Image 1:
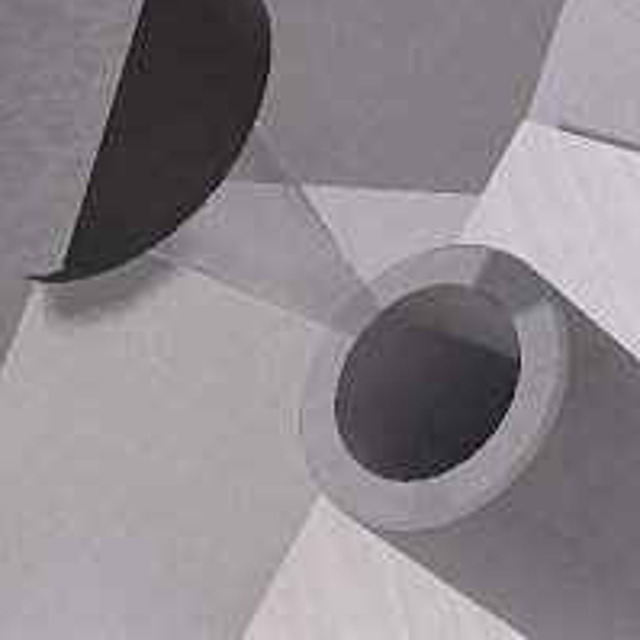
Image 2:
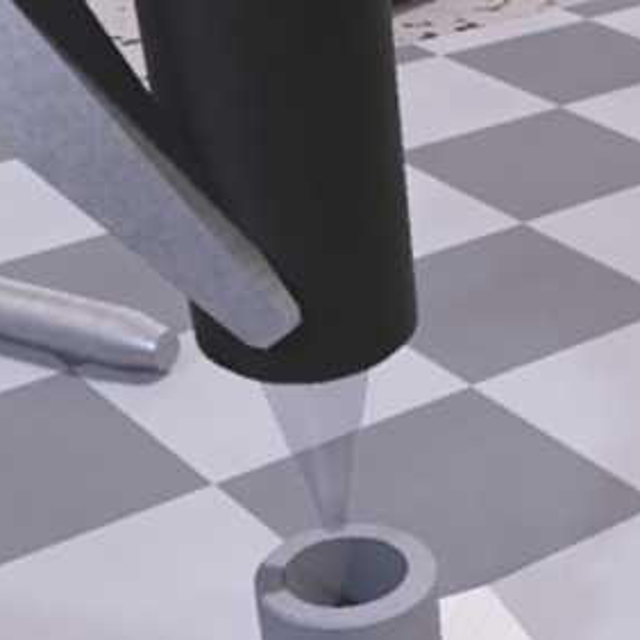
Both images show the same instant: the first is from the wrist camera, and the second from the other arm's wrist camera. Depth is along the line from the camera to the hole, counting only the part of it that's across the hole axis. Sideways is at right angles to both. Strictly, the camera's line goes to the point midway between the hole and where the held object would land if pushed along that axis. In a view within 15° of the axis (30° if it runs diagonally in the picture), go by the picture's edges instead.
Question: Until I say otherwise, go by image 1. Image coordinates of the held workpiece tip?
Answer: x=363, y=318
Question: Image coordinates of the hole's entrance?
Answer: x=425, y=381
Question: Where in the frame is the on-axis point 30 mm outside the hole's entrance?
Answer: x=113, y=140
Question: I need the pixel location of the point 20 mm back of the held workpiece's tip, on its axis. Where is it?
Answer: x=147, y=140
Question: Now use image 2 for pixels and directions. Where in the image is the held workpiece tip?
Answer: x=334, y=525
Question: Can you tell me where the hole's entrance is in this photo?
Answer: x=345, y=570
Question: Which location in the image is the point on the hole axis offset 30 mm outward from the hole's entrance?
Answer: x=315, y=295
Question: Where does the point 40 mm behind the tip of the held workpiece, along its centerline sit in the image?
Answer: x=282, y=137
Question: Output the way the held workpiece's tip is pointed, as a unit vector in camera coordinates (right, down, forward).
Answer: [-0.01, 0.79, 0.61]
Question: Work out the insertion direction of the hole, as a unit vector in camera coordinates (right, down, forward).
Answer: [-0.02, 0.83, 0.56]
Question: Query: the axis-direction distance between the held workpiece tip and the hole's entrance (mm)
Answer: 6.2 mm
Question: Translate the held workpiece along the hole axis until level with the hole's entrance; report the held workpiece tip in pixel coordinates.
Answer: x=340, y=578
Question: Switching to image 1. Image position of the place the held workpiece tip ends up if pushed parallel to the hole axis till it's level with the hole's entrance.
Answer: x=420, y=363
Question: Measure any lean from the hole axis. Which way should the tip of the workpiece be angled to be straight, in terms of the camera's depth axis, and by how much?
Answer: Away from the camera, 3°
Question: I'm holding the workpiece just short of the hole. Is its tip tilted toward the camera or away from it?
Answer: Toward the camera.
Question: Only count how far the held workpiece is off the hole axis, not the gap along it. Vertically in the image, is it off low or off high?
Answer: High
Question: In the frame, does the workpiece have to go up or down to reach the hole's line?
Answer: It has to go down in the frame.
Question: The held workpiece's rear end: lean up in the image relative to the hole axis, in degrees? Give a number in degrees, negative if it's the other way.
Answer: 1
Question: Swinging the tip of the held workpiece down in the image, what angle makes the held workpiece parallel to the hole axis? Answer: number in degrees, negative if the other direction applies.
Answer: -1
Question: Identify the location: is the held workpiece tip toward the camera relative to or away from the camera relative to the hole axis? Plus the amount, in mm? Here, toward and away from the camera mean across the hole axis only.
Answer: Away, 1.1 mm
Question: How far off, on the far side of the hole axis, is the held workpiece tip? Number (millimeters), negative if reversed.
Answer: 1.1
